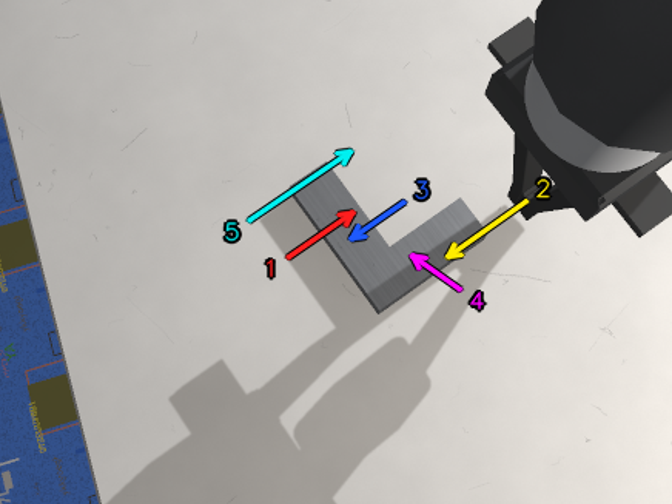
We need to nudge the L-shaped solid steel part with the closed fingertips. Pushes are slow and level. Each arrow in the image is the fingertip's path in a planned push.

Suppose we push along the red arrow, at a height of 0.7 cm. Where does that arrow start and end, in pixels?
From [288, 257] to [352, 212]

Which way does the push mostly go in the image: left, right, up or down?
right

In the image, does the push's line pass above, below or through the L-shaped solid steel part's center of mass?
Above it

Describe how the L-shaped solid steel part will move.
It slides, and turns clockwise by about 20° (seen from above).
